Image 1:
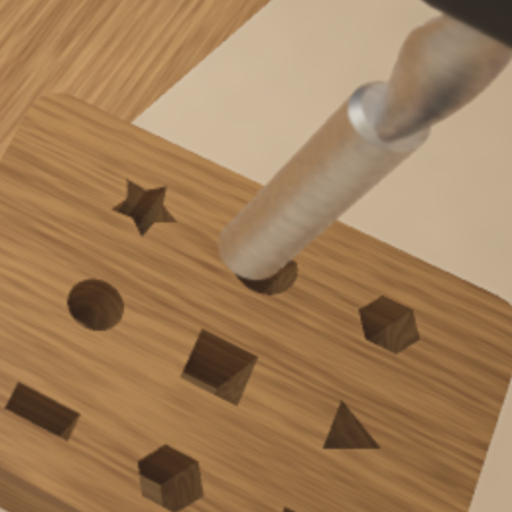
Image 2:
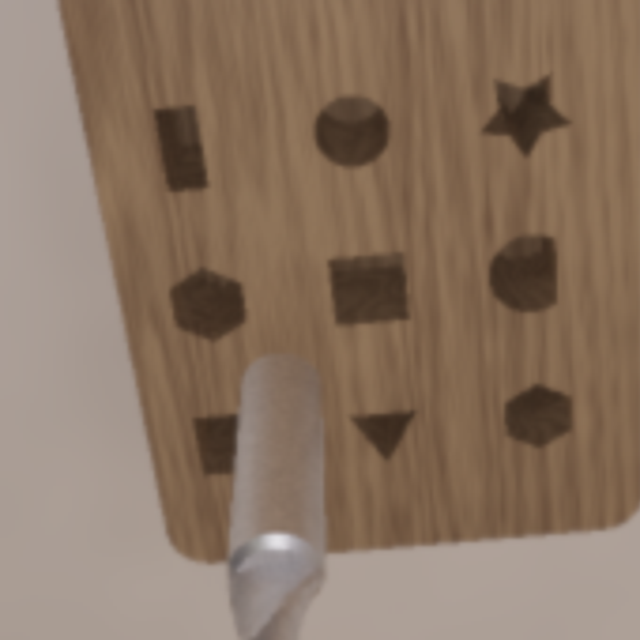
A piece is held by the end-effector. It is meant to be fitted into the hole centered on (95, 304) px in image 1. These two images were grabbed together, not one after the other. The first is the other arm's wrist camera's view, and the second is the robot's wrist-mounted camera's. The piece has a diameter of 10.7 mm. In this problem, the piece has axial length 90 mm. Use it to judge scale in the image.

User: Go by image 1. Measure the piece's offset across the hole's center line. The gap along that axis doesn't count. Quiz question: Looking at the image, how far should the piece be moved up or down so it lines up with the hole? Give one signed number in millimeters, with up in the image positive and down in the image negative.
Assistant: +15.8 mm

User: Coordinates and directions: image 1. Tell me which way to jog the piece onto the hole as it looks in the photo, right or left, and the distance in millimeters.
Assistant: Left, 5.2 millimeters

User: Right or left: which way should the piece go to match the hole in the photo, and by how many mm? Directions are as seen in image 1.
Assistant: Left, 5.2 mm

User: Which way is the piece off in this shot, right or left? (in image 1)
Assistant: It's off to the right.
